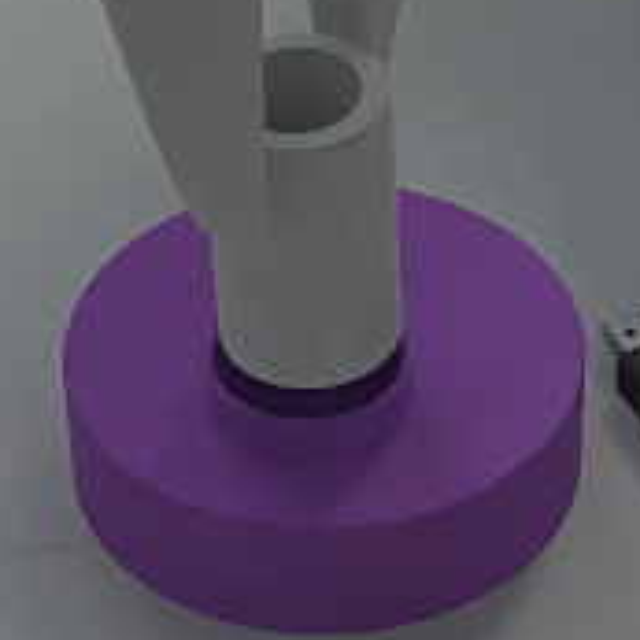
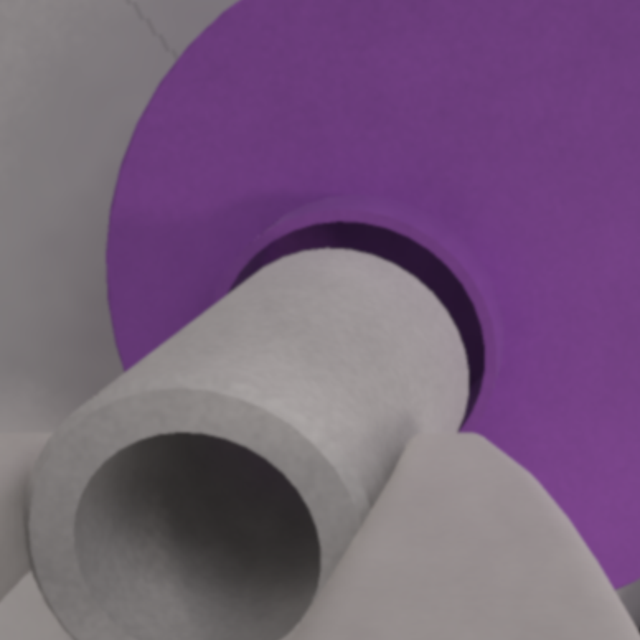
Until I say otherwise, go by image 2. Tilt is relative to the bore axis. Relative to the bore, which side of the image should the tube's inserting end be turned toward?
Left
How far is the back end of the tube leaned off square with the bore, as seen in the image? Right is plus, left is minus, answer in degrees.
-2.3°
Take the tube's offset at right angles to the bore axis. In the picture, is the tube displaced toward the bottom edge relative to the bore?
Yes
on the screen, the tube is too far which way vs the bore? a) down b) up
a
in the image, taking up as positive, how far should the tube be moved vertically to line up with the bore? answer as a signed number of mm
+0.8 mm
